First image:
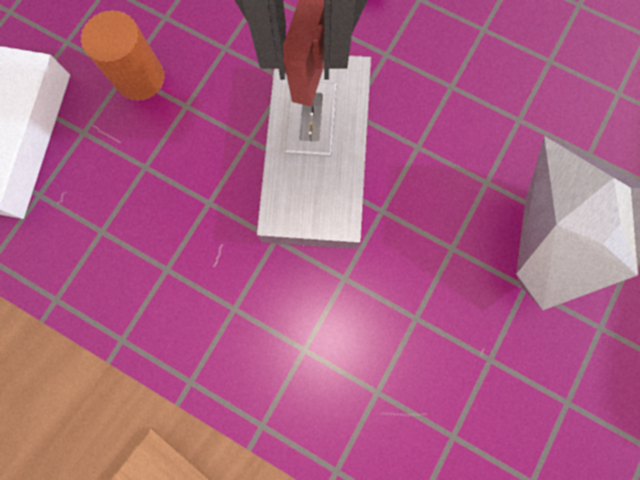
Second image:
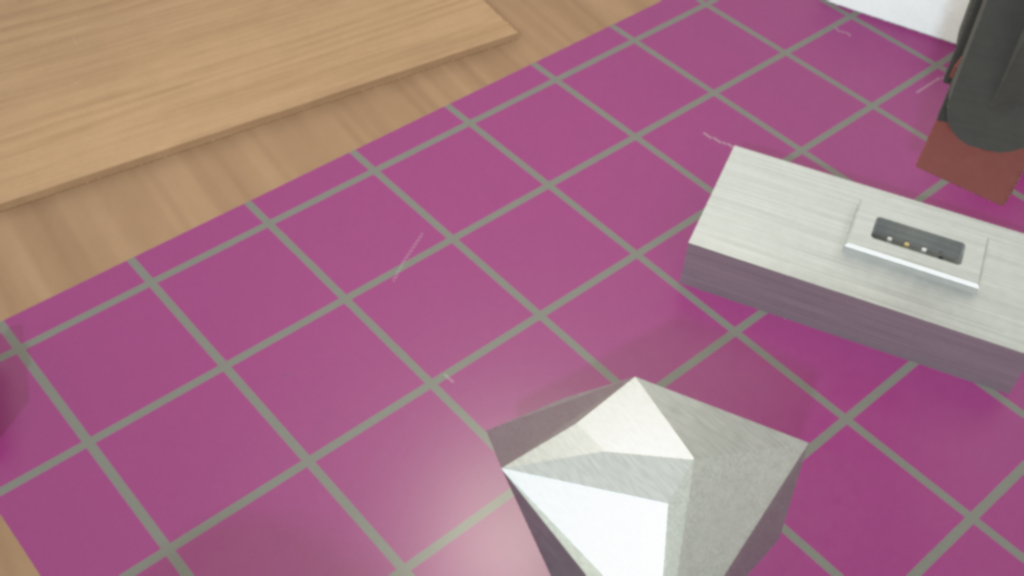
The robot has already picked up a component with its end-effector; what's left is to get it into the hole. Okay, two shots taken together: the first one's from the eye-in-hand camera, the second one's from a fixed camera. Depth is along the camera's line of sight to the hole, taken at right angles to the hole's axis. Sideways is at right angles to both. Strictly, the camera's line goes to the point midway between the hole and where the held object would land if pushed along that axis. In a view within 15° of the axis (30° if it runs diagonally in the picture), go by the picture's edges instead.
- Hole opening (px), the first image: [311, 116]
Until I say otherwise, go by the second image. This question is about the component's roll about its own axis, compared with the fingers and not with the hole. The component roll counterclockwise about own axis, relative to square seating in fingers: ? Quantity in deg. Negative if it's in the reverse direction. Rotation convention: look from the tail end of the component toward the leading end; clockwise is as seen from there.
-15.9
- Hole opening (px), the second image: [918, 240]
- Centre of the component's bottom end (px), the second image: [963, 178]
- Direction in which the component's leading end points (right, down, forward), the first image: [0.05, 0.23, 0.97]
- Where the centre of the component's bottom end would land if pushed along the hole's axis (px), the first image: [311, 108]
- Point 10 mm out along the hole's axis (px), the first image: [309, 99]
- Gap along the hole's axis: 15.1 mm
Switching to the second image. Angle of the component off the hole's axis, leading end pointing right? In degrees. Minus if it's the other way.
-1.6
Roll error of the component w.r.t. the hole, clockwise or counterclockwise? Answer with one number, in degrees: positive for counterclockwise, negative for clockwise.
-11.6
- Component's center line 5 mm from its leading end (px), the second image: [975, 154]
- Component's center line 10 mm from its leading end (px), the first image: [306, 55]
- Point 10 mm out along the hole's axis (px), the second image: [937, 197]
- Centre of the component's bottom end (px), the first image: [309, 80]
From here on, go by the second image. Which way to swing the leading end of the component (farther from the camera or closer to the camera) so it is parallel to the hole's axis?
Farther
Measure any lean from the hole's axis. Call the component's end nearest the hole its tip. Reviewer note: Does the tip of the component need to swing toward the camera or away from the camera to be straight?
The tip needs to swing 2.5° away from the camera.
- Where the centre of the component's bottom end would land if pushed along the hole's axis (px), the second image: [933, 244]
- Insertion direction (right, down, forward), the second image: [-0.05, 0.68, 0.73]
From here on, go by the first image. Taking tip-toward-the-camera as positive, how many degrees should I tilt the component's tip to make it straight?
-2.2 degrees
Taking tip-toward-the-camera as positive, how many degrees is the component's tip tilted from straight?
2.2 degrees
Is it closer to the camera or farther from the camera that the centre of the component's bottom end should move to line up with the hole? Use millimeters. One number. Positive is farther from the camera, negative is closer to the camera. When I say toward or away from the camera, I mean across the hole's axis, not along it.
-2.6
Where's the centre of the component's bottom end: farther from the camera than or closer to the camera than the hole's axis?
Farther
